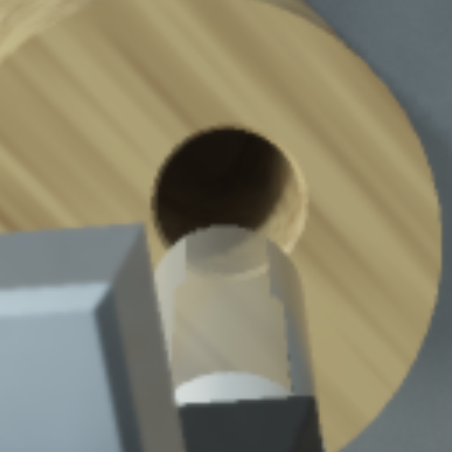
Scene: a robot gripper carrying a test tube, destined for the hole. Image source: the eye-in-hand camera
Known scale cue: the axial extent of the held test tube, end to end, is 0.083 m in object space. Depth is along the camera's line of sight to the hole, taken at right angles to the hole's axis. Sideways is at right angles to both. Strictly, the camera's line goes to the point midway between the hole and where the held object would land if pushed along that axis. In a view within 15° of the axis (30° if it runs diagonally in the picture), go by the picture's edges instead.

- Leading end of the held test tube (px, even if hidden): [227, 298]
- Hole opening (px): [230, 204]
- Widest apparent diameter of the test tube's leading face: 139 px
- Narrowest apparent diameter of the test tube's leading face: 132 px
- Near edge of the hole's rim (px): [195, 138]
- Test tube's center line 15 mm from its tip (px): [229, 350]
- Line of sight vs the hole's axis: 19 degrees
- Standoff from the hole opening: 29.5 mm
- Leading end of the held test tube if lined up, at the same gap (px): [277, 286]
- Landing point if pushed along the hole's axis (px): [185, 214]
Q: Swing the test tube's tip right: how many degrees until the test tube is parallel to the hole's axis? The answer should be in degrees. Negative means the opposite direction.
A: -8
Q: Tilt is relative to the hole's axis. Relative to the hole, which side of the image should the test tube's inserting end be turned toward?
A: Left
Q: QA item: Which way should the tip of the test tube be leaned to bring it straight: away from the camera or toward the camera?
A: The tip should be leaned 4° toward the camera.
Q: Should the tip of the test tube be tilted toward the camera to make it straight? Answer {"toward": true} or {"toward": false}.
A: {"toward": true}
